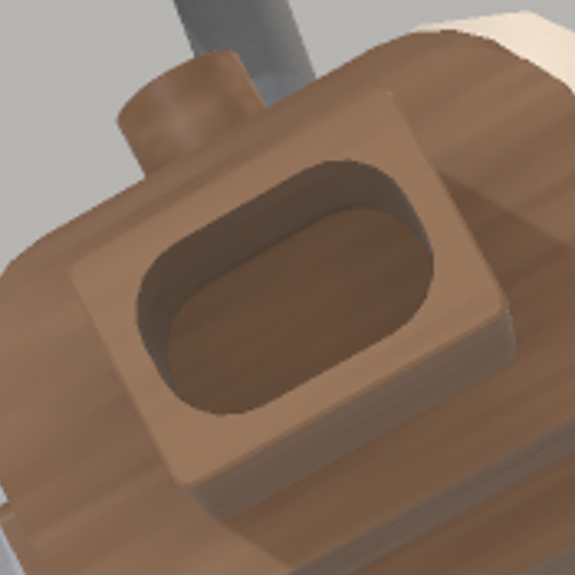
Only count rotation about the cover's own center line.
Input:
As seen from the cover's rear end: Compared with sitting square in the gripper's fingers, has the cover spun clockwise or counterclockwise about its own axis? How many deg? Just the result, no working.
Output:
Clockwise, 5°
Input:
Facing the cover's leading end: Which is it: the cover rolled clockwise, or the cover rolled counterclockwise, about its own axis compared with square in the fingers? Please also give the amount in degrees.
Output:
Counterclockwise, 5°
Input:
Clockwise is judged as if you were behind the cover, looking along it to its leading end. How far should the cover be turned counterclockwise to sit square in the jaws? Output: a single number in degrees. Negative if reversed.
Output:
5
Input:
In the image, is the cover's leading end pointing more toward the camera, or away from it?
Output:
Toward
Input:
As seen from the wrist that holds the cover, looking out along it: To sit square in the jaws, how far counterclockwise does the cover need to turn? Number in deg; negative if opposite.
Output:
5
